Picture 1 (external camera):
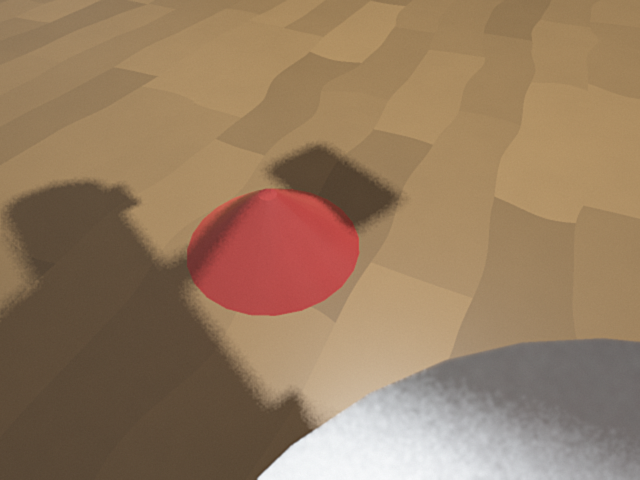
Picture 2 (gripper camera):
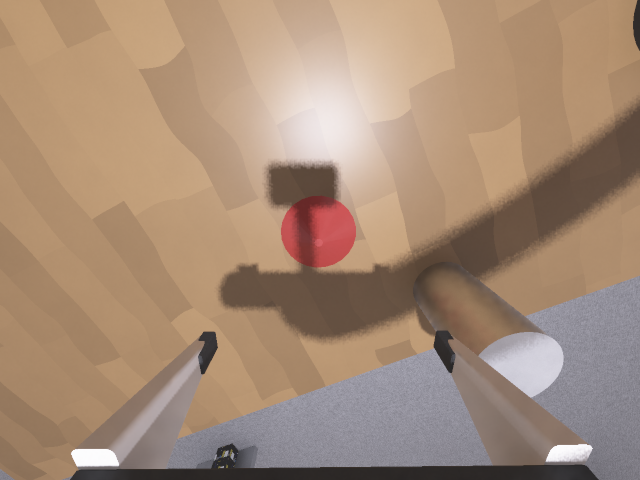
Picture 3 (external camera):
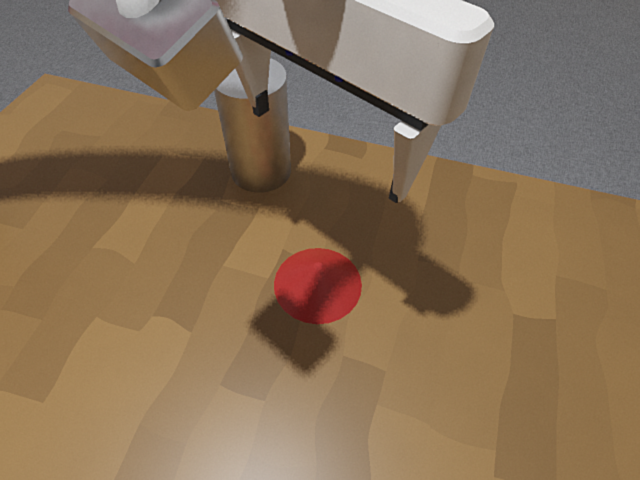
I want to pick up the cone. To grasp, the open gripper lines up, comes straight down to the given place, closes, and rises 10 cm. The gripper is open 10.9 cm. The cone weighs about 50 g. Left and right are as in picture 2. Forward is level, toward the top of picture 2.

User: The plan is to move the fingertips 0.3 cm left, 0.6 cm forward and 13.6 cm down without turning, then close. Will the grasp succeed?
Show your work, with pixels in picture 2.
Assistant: Open fingertips: [264, 239] and [373, 239]
Their height above the table: 1.8 cm
Way in: clear.
The fingers overlap it by 1.2 cm from their tips.
They meet a corner or a slope.
That's too steep for friction to hold.
Answer: No.

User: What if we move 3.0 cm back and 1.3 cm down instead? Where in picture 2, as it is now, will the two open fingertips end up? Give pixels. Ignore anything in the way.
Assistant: [232, 365] and [417, 364]

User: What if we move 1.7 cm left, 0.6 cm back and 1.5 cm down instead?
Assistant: [198, 329] and [391, 329]
